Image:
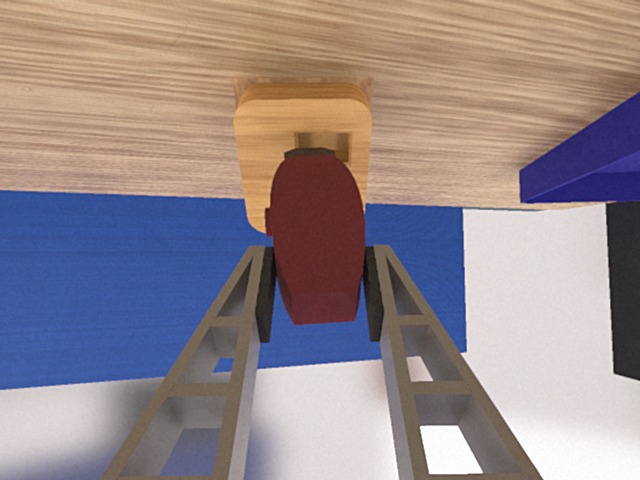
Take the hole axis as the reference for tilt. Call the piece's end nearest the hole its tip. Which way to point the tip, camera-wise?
Away from the camera.

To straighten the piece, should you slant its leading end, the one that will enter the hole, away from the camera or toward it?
away

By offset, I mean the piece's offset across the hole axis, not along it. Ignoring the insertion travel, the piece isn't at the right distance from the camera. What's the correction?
Bring it closer to the camera.

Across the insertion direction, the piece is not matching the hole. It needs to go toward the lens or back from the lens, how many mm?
Toward the lens, 0.7 mm.

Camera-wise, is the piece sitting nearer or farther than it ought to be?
farther

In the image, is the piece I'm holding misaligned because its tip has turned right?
No

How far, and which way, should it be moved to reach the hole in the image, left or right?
5.3 mm right

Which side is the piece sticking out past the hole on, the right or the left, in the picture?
left
